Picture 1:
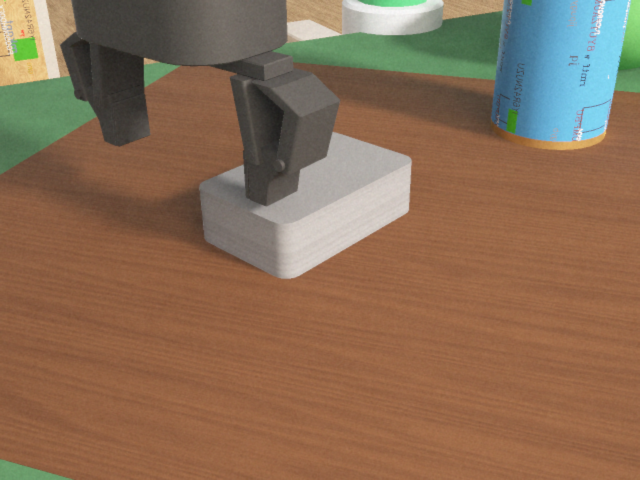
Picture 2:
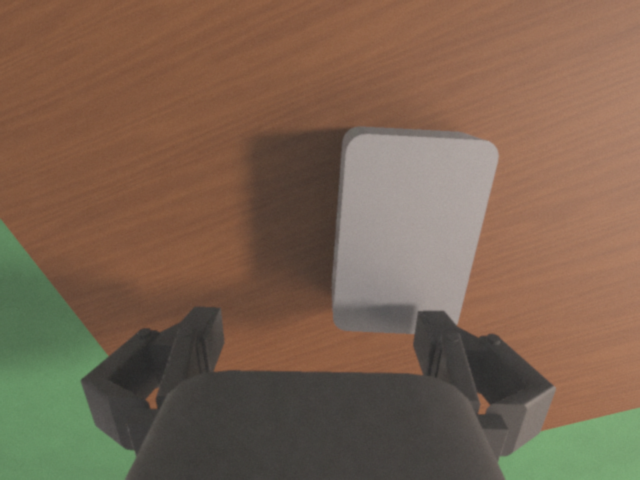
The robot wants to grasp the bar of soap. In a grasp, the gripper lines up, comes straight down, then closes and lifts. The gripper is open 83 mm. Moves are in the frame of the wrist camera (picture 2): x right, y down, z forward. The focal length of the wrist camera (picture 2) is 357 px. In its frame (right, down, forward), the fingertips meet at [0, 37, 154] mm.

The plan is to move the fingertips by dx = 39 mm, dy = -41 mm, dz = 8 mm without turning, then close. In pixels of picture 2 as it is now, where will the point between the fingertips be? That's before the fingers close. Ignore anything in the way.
[404, 231]

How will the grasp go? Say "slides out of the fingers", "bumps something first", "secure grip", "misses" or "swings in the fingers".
secure grip
